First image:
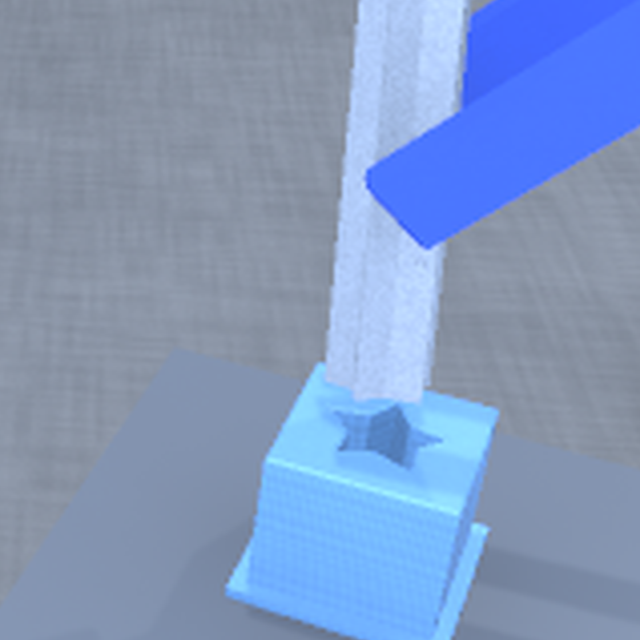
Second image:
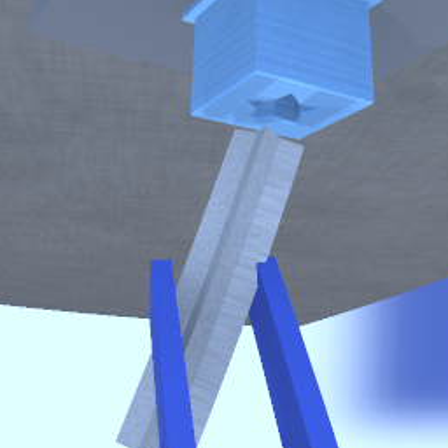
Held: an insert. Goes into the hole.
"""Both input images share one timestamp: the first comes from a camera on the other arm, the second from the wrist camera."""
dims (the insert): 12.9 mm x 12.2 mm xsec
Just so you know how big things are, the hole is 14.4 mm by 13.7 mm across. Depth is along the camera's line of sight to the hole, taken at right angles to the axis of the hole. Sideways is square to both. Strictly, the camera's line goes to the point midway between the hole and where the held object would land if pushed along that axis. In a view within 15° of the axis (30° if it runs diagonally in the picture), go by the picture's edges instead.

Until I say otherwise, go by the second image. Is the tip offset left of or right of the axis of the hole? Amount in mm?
left, 1.6 mm

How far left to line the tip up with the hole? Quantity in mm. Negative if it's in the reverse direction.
-1.6
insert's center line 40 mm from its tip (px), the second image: [192, 358]
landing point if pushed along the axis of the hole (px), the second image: [270, 112]
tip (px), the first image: [379, 388]
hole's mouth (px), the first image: [384, 432]

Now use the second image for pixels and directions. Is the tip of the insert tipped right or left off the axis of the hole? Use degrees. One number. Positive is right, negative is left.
+16
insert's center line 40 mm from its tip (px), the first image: [411, 69]
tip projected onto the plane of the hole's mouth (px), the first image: [372, 425]
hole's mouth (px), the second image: [279, 110]
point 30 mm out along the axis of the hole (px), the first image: [424, 224]

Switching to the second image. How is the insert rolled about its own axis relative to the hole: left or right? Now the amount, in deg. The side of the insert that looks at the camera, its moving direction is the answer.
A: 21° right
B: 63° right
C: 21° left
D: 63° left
C

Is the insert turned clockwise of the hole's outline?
No.
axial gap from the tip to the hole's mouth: 5.6 mm

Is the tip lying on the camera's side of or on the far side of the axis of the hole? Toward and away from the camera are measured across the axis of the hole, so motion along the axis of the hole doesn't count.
far side

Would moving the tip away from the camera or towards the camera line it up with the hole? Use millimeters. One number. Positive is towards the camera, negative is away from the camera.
+1.0
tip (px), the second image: [270, 142]

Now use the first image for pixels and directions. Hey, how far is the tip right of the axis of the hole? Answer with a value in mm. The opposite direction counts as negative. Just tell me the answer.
-1.6

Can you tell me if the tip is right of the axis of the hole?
no
